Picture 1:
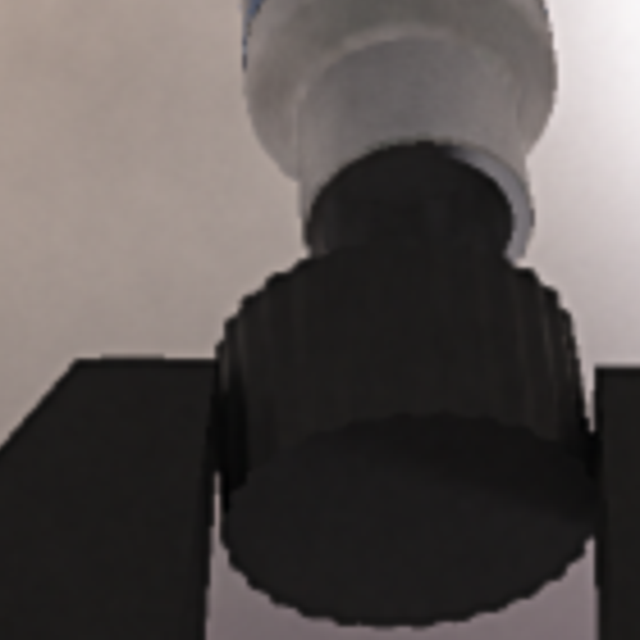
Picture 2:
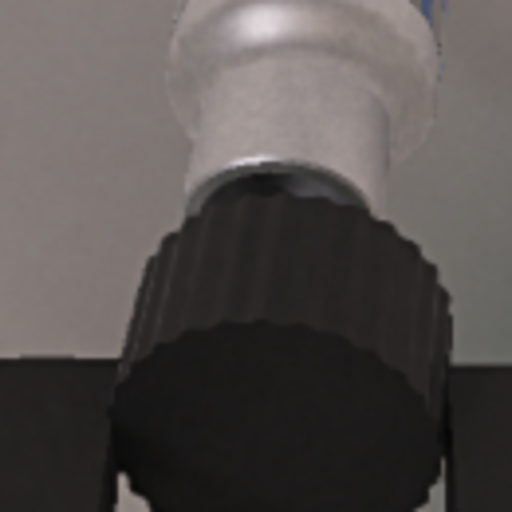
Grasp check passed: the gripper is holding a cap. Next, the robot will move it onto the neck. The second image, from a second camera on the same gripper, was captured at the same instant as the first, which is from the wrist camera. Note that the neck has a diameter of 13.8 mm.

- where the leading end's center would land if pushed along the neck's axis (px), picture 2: x=309, y=214
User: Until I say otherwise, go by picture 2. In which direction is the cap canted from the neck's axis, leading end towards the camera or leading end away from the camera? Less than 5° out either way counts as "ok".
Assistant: away
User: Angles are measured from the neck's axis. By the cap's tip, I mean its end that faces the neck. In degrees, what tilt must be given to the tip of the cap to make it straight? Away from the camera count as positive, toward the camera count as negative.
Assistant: -8°
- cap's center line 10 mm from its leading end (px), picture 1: x=409, y=498
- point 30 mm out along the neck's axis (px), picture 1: x=463, y=608
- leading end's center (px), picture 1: x=395, y=357
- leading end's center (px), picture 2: x=294, y=317
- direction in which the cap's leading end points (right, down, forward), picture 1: [-0.07, -0.62, 0.78]
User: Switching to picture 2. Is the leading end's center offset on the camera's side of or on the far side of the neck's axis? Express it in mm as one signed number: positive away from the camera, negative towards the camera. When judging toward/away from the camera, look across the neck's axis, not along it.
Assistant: -2.0
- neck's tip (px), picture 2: x=280, y=230
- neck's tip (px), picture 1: x=418, y=229
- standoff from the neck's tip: 9.1 mm
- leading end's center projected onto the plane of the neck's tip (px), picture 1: x=385, y=253
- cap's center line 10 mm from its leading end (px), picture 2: x=277, y=424
